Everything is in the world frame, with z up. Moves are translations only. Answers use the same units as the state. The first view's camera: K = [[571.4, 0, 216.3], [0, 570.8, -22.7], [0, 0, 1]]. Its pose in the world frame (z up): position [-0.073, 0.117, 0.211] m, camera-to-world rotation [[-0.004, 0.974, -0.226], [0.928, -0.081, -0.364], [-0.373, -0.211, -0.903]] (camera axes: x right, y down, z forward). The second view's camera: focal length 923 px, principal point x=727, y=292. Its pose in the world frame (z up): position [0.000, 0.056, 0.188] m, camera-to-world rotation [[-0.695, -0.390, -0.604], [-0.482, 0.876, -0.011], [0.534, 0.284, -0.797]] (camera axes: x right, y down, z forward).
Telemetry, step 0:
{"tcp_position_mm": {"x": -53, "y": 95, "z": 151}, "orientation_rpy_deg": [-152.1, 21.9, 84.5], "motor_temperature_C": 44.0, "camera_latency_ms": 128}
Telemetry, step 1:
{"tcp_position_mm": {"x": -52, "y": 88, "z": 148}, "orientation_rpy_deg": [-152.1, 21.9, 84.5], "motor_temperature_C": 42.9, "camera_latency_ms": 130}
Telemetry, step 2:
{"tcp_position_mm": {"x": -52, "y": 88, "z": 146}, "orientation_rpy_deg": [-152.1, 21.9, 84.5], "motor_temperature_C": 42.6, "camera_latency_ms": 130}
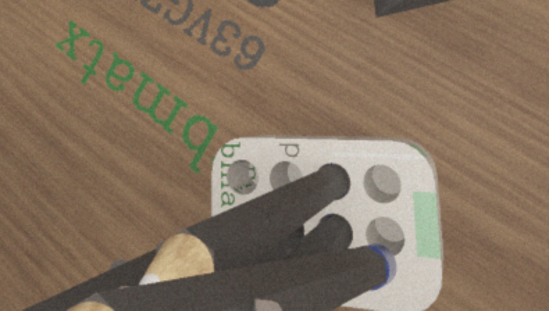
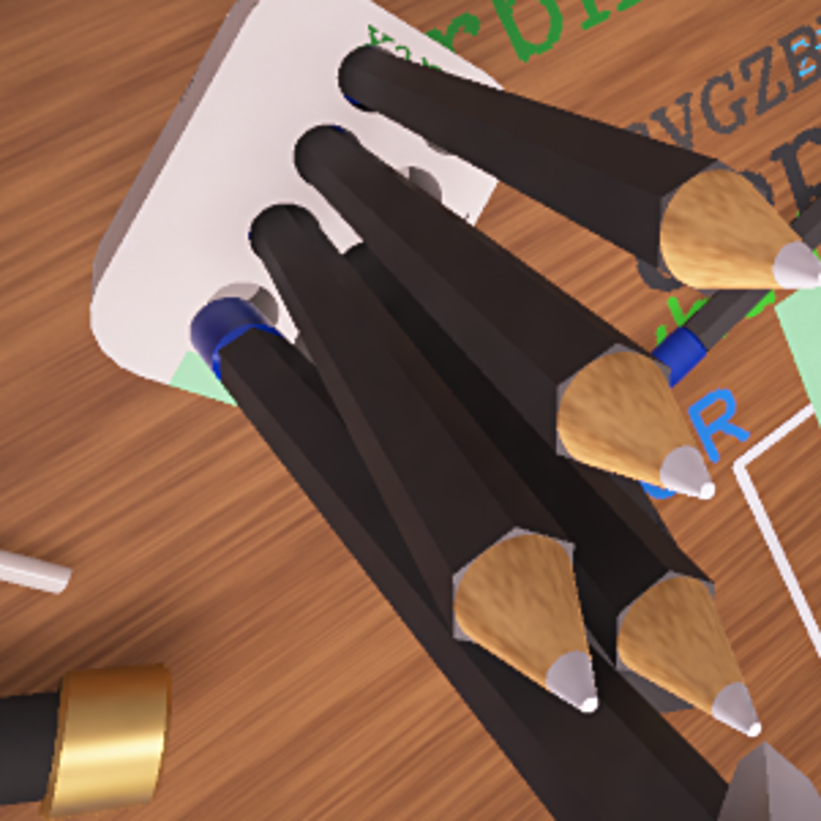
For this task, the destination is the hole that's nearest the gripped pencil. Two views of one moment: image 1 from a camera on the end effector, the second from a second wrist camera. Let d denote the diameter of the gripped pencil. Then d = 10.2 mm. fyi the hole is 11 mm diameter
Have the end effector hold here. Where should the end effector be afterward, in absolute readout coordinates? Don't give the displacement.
{"x": -52, "y": 88, "z": 146}
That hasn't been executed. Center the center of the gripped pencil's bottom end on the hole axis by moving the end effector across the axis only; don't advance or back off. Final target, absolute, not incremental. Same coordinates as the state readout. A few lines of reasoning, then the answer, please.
Now at {"x": -52, "y": 88, "z": 146}
Move by {"x": -4, "y": 1, "z": 0}
x: -52 - 4 = -56
y: 88 + 1 = 89
z: 146 + 0 = 146
Final answer: {"x": -56, "y": 89, "z": 146}
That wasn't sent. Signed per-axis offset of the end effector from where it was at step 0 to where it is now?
{"x": 1, "y": -7, "z": -5}
